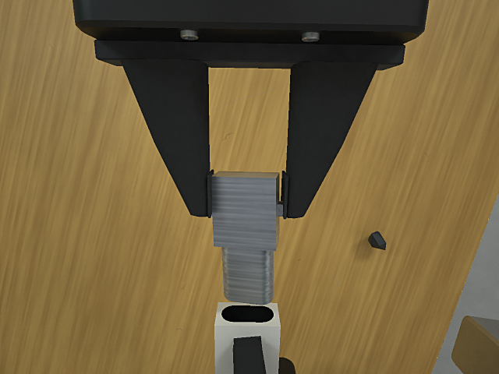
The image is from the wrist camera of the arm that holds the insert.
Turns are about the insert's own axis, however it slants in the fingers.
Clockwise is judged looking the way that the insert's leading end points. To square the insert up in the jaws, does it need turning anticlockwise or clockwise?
Anticlockwise
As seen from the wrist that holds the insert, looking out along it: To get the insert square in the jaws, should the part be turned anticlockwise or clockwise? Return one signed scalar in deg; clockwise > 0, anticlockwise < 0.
-12
